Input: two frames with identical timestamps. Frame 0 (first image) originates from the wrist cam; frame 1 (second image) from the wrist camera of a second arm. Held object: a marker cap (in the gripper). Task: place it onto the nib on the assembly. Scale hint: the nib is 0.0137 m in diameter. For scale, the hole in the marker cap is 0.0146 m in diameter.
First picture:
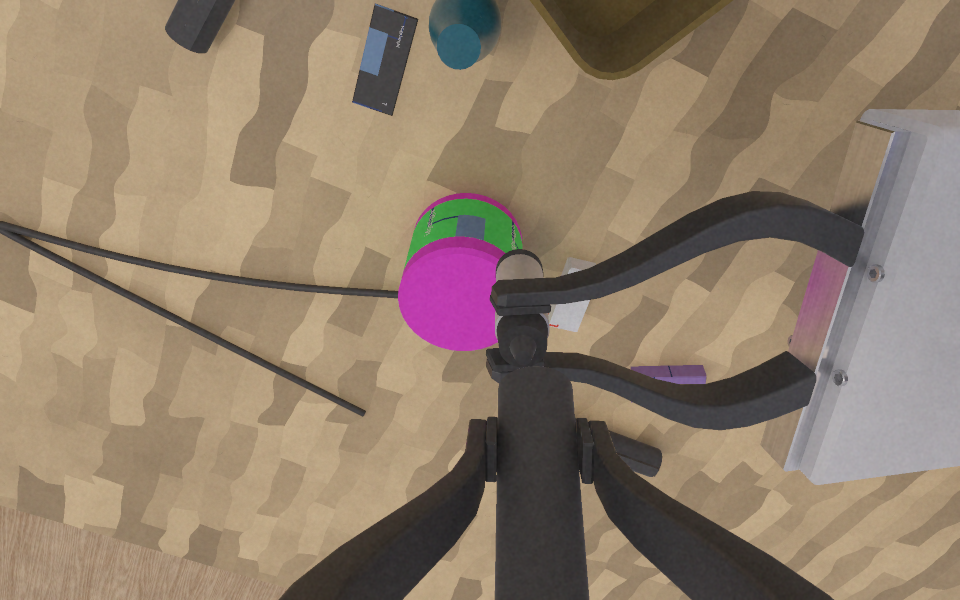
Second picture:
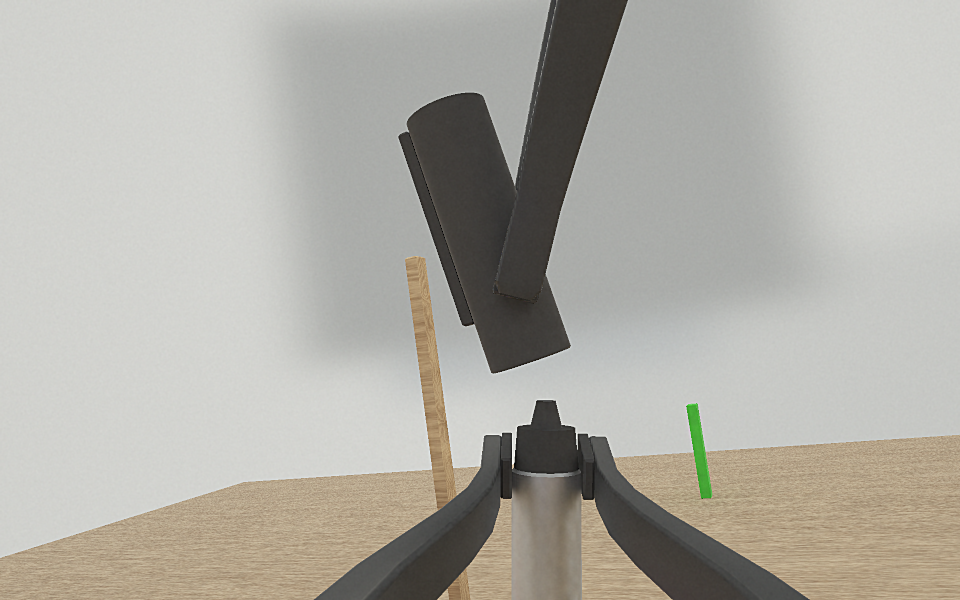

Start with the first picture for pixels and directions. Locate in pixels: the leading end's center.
[535, 388]

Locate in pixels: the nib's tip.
[523, 358]

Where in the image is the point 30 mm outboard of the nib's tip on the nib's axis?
[527, 432]

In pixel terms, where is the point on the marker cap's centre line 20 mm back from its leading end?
[537, 462]

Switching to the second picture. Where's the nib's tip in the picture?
[546, 400]

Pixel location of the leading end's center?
[531, 360]

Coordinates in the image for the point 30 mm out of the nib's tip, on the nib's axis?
[545, 261]

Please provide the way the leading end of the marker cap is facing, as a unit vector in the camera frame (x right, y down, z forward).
[0.32, 0.94, -0.07]

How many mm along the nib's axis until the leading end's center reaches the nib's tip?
8.6 mm

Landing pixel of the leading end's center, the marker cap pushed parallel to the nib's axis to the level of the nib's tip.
[531, 401]

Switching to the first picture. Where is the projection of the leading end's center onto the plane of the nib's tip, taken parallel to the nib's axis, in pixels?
[533, 369]

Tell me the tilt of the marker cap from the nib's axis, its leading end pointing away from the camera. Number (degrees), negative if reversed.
-19.1

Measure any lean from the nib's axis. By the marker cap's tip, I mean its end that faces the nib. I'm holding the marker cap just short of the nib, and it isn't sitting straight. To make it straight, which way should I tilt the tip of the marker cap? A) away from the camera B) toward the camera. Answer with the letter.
A

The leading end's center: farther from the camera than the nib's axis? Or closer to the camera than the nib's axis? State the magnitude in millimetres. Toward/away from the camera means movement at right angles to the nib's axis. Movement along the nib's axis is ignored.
3.6 mm farther

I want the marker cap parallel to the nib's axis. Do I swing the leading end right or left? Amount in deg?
1.7 deg left

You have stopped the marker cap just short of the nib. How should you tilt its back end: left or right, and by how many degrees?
Right, 1.7°
